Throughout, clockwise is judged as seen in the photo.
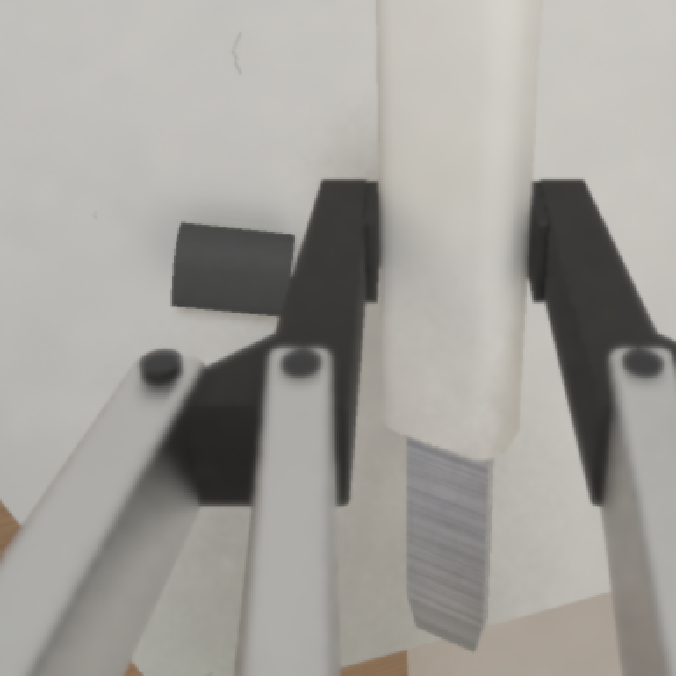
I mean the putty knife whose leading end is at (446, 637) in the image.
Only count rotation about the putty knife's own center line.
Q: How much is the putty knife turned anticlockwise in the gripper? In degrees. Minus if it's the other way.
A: -28
